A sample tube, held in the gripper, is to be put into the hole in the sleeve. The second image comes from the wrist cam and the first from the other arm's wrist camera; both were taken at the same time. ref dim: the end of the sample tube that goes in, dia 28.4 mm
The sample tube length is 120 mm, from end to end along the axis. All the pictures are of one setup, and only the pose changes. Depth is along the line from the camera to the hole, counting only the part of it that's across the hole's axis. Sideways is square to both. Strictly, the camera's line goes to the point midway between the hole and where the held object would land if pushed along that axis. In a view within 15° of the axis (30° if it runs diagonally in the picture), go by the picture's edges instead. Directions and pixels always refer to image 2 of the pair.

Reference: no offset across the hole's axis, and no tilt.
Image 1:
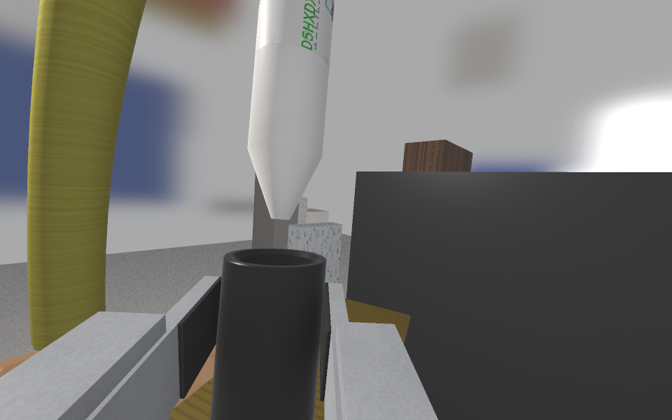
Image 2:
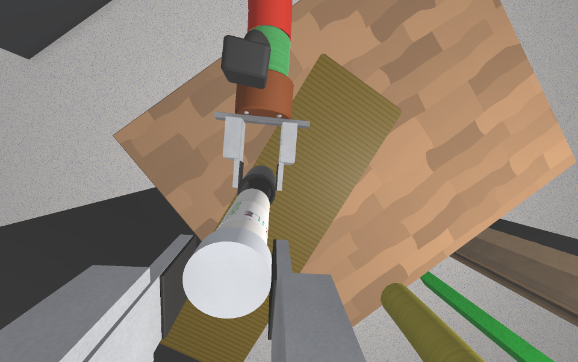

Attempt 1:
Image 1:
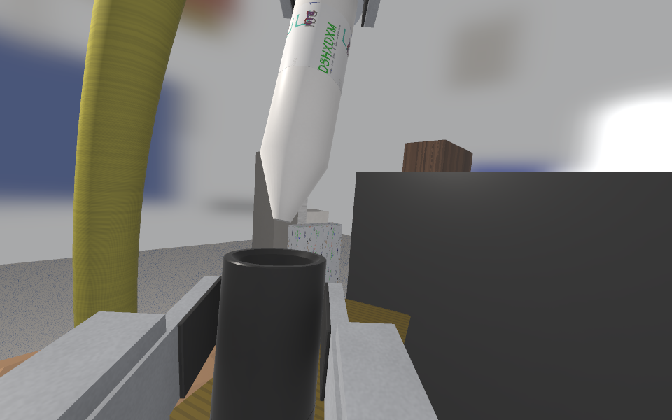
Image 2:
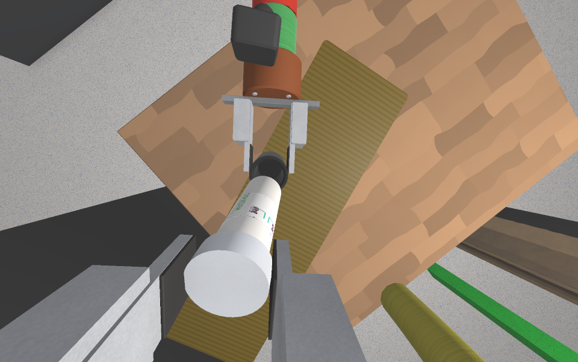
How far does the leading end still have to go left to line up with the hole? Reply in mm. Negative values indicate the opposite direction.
0
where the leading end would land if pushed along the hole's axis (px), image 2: (268, 178)
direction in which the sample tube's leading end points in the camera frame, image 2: [0.04, -0.34, 0.94]

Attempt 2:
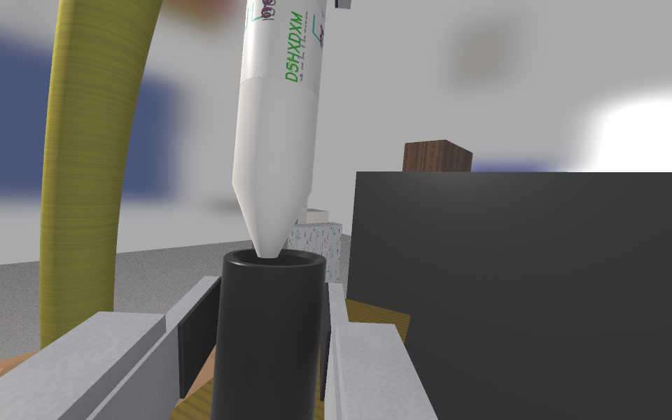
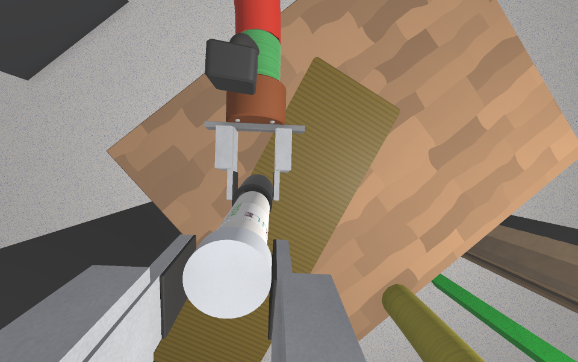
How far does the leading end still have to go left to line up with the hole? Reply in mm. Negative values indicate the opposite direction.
1
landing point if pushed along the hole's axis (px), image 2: (255, 199)
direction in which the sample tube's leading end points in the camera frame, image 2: [-0.07, -0.18, 0.98]

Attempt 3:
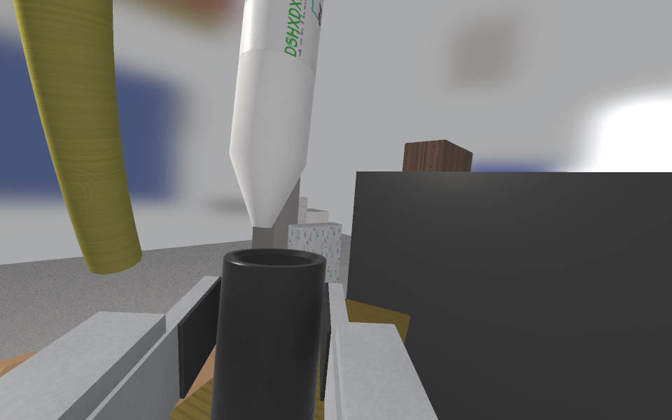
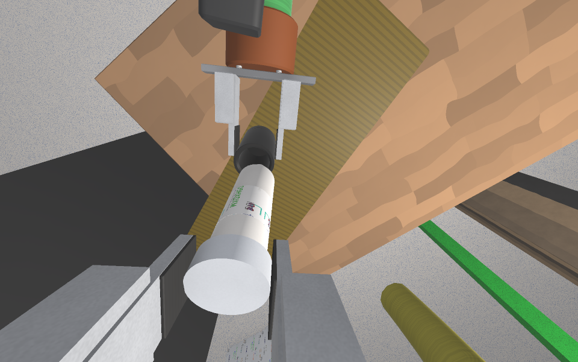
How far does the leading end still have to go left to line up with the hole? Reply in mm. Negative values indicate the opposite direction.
6
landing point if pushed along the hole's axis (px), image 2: (261, 162)
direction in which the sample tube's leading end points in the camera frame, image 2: [-0.02, -0.46, 0.89]

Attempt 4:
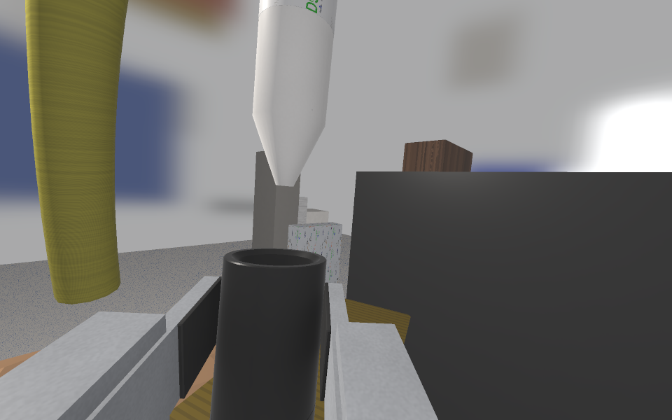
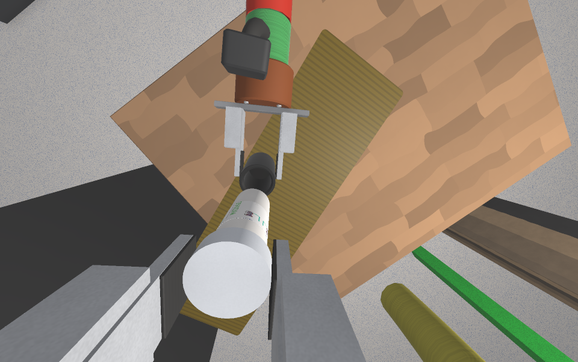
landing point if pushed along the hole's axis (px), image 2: (257, 186)
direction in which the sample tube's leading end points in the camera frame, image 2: [-0.07, -0.21, 0.98]

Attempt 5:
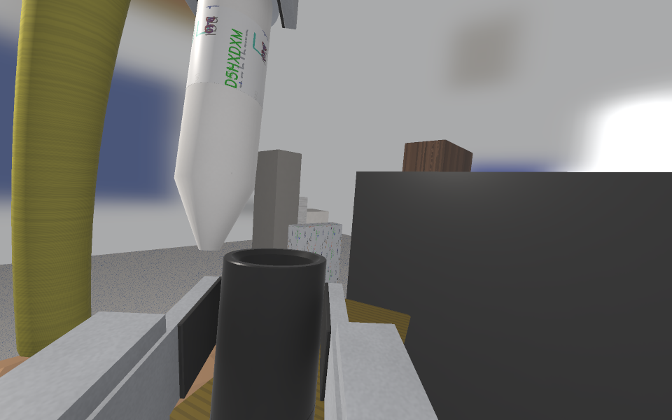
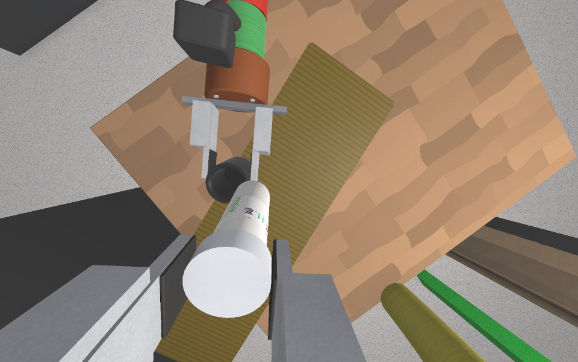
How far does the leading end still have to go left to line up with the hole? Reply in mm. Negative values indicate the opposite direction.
26
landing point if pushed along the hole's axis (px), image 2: (255, 187)
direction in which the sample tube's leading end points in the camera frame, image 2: [-0.07, -0.29, 0.95]
